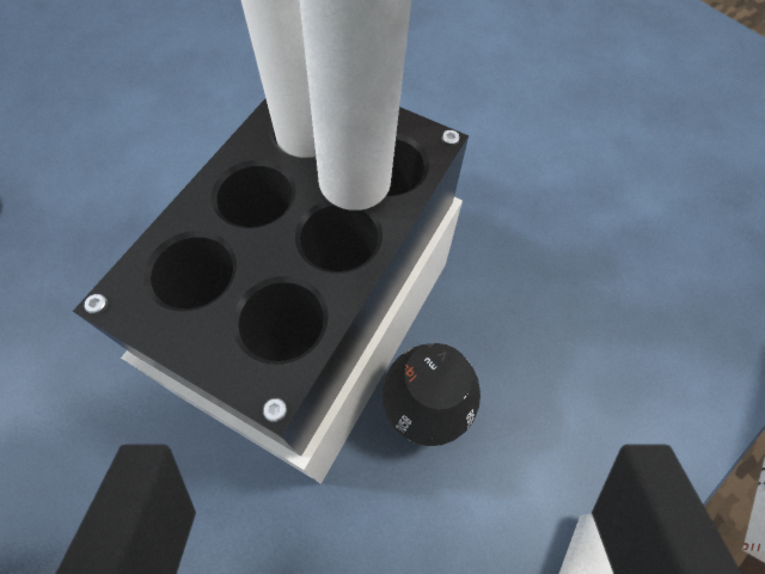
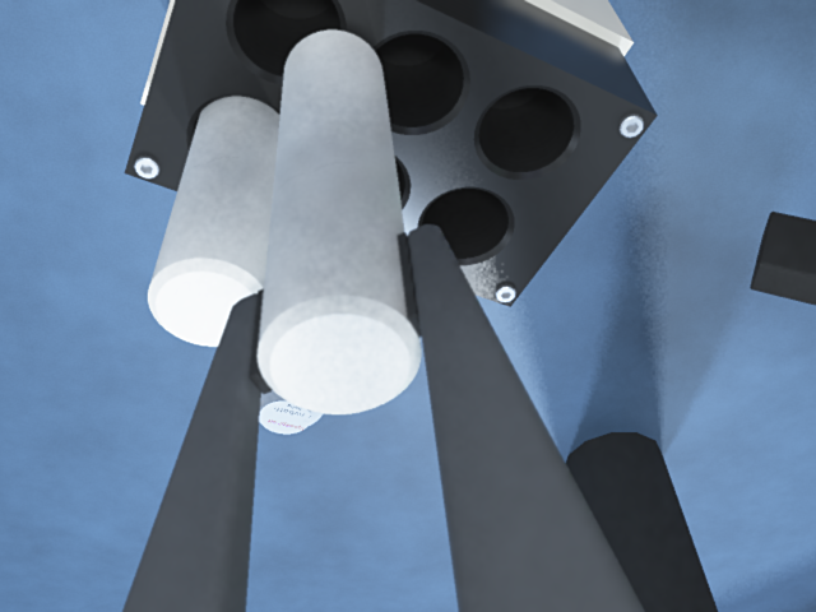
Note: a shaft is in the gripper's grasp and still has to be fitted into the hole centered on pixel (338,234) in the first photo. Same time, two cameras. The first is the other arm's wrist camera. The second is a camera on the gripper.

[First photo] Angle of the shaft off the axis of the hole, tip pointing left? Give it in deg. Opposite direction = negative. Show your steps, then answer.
Tip at [354, 182]
50 mm back along its center line: [355, 73]
If it were straight, that would be at [348, 69]
The difference has a component of 6.7 px right
At about 3.64 px/mm, that's 6.7 / 3.64 = 1.8 mm
Its back end leans asin(1.8 / 50) = 2° that way, so its tip points left
Answer: 2
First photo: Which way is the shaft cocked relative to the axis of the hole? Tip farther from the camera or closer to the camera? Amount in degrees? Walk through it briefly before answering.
If it were straight, the shaft would be seen about 38° from end-on
It's seen about 36° from end-on
Its back end leans 38 - 36 = 2° closer to the camera, so its tip points farther from the camera
Answer: 2 deg farther
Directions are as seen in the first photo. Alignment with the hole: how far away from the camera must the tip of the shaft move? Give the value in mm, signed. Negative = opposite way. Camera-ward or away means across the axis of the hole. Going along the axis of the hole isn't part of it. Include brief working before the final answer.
The first photo: tip at [354, 182], hole at [338, 234]
The second photo: tip at [333, 75], hole at [413, 85]
Let g be the gap along the axis, d the offset away from the first photo's camera, and s the offset to the right in the first photo
s ≈ 7.3 mm
In the first photo it looks 18.0 mm out along the axis: 0.53 g + 0.85 d - 0.03 s = 18.0
In the second photo it looks -20.8 mm across the axis (right is positive): -1.0 d - 0.04 s = -20.8
Solving: g = 1.5 mm, d = 20.5 mm
Answer: -20.5
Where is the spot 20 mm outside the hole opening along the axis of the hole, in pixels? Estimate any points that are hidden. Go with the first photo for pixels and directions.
[334, 200]
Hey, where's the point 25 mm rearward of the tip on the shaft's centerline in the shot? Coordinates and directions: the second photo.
[334, 119]
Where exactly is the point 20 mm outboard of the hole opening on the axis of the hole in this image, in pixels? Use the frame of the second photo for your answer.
[418, 122]
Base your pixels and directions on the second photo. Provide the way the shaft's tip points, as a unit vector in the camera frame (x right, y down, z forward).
[-0.08, -0.64, 0.76]
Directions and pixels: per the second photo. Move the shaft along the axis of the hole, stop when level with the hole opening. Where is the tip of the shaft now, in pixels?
[333, 73]
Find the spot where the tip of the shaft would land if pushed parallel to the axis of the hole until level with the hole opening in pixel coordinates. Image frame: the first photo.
[355, 185]
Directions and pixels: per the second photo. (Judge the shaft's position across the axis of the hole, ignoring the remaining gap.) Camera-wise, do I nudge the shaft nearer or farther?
farther
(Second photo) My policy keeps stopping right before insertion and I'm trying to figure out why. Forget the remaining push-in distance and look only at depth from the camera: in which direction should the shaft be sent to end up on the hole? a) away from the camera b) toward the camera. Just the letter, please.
a
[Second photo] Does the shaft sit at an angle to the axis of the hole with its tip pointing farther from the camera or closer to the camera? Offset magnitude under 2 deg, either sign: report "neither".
farther
